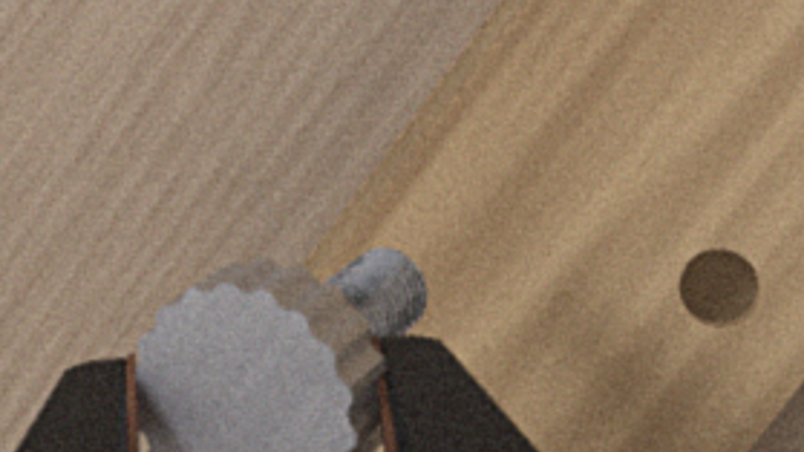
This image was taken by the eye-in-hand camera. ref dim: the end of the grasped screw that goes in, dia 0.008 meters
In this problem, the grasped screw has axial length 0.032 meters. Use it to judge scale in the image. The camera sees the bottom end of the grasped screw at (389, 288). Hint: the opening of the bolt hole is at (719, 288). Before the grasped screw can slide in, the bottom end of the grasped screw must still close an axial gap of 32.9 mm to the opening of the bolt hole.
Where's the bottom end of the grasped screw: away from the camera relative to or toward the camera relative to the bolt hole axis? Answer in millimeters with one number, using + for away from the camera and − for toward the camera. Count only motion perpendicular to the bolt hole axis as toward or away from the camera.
-17.2
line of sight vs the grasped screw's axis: 27 degrees
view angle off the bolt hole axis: 20 degrees
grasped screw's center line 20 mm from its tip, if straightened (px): (385, 367)
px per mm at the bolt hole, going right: 9.5
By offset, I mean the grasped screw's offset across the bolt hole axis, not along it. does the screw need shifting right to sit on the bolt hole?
yes
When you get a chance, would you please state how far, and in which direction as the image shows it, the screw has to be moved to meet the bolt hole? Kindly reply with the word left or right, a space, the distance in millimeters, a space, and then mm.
right 31.6 mm
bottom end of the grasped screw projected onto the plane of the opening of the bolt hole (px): (394, 191)
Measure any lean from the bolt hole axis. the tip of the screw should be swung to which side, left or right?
left
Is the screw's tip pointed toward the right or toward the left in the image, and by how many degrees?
Toward the right, 19°
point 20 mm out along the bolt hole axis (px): (753, 354)
